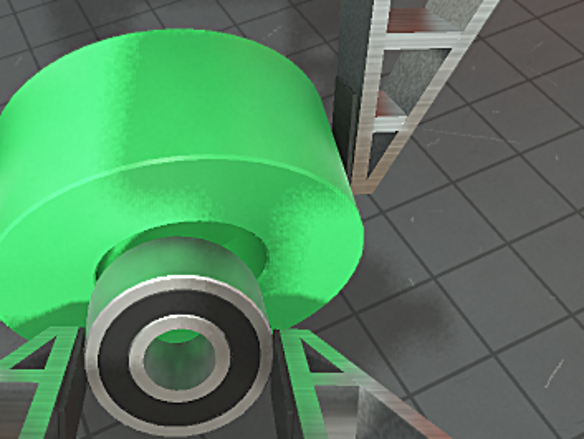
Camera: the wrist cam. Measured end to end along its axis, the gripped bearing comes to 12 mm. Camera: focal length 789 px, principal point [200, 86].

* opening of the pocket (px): [182, 272]
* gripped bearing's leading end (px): [176, 314]
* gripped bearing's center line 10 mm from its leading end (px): [179, 353]
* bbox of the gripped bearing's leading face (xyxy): [88, 236, 262, 387]
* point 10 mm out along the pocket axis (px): [190, 327]
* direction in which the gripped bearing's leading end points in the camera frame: [-0.07, -0.31, 0.95]
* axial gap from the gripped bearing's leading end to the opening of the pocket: 7.8 mm
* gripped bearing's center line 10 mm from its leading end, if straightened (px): [184, 374]
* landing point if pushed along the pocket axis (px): [171, 272]
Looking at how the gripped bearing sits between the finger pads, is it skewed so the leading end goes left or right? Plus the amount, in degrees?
3.9° left
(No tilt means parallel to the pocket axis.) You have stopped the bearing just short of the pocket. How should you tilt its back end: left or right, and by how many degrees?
Right, 1.5°
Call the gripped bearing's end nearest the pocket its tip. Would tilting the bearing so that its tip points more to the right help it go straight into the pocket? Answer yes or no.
no
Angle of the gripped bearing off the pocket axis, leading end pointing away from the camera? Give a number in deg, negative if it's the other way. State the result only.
+28.0
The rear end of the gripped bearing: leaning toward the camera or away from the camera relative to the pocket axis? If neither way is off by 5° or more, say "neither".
toward
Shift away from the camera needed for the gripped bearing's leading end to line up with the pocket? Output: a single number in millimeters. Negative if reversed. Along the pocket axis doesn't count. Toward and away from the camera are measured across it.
+0.5
